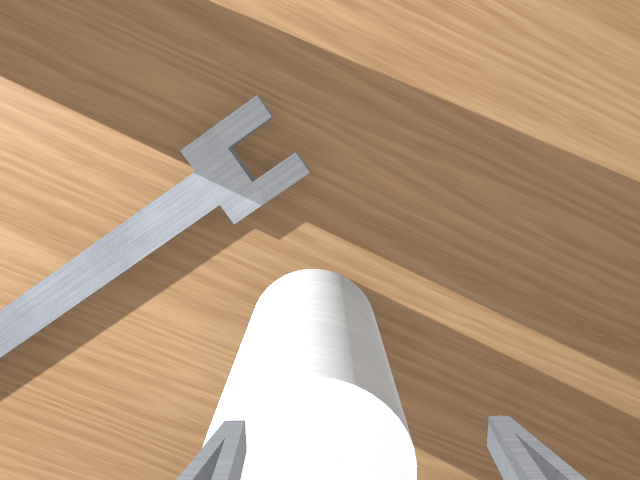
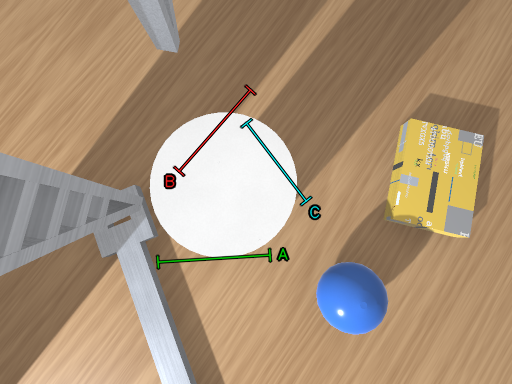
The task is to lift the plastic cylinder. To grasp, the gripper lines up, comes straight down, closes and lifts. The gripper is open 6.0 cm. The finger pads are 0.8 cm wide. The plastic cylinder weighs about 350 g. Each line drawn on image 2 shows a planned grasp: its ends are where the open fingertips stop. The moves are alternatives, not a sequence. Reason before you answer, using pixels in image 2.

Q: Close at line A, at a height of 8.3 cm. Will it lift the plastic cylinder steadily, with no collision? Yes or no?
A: Open fingertips: (158, 262) and (270, 255)
Way in: clear.
The fingers overlap it by 2.8 cm from their tips.
They meet a corner or a slope.
That's too steep for friction to hold.
Answer: No

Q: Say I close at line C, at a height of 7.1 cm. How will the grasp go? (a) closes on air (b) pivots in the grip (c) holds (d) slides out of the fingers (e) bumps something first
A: Open fingertips: (246, 123) and (306, 201)
Way in: clear.
The fingers overlap it by 4.0 cm from their tips.
They meet a corner or a slope.
That's too steep for friction to hold.
Answer: d
